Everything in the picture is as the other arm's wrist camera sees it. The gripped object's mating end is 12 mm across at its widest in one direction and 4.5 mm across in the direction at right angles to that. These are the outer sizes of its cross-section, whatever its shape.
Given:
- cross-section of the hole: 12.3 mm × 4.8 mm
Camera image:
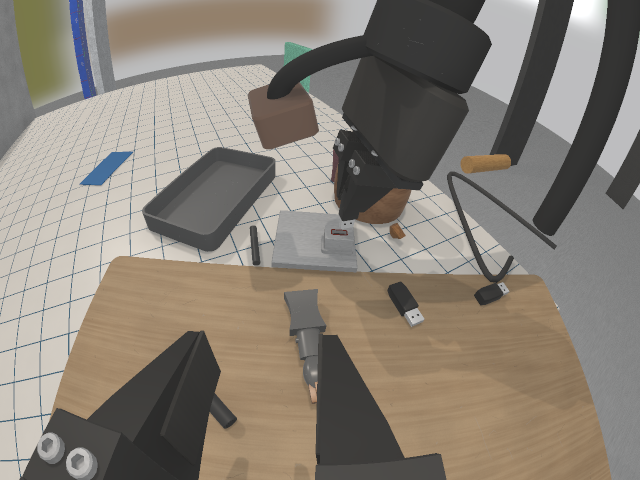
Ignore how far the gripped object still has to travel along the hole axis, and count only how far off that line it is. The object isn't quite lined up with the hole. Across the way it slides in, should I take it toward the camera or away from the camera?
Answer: toward

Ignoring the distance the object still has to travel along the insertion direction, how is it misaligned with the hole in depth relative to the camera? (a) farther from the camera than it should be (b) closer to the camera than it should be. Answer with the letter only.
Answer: a

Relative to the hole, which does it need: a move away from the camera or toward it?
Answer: toward

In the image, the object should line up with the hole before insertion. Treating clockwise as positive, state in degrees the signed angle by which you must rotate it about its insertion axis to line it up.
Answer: +19°

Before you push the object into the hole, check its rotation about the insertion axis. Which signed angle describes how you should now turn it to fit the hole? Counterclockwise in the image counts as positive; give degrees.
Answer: -19°

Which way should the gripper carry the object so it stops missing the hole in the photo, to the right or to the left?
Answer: It should carry it to the left.

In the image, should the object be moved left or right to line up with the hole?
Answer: Left
